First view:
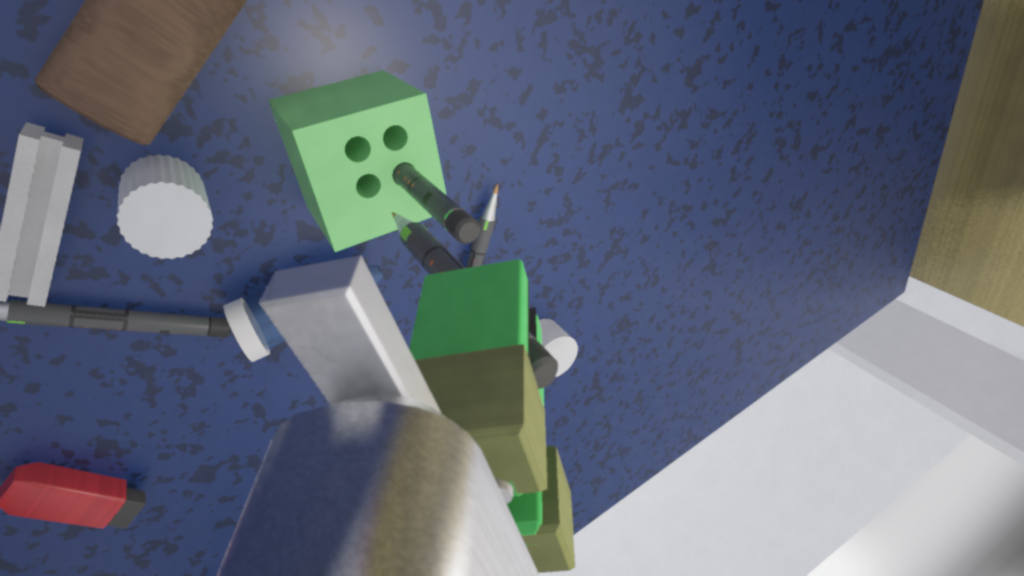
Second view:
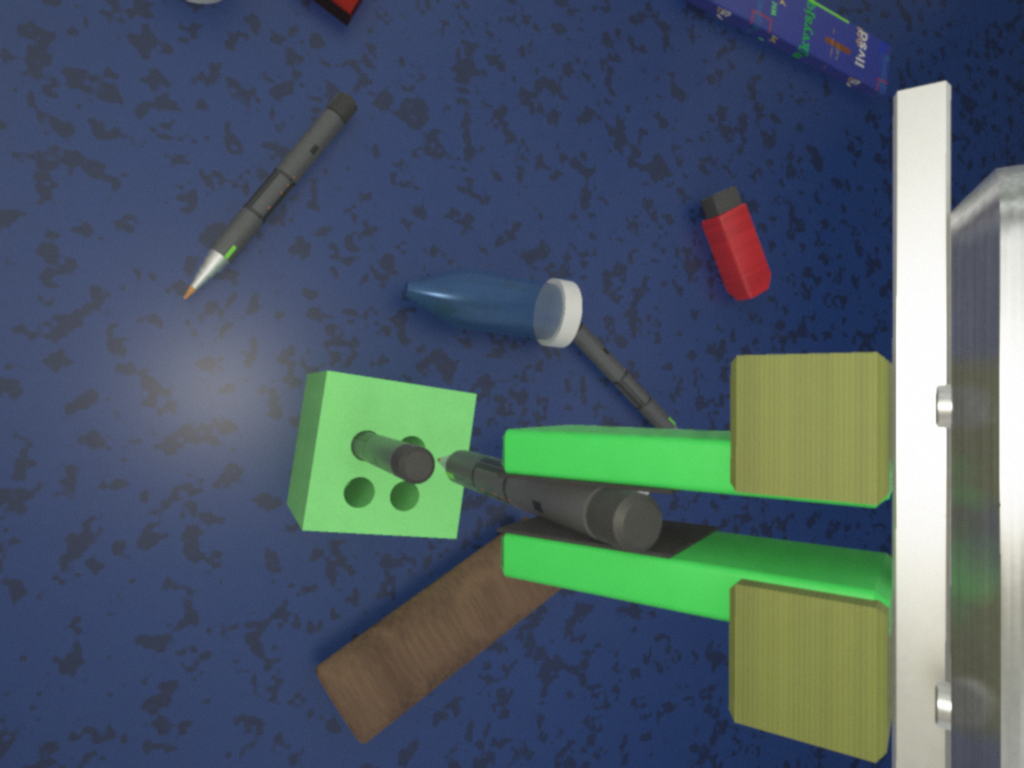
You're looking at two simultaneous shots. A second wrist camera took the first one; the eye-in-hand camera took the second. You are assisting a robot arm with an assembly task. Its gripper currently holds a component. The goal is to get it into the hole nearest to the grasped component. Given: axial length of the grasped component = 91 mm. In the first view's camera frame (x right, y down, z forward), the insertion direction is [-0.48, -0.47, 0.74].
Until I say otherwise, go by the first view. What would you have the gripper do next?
It's lined up and straight, so guide it straight in.
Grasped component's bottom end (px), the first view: [392, 213]
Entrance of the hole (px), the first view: [368, 186]
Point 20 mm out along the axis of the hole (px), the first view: [386, 206]
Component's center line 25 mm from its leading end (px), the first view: [422, 244]
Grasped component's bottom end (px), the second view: [438, 459]
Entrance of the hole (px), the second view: [411, 450]
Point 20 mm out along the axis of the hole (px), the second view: [431, 457]
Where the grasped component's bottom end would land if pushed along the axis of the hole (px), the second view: [411, 451]
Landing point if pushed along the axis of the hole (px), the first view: [368, 186]
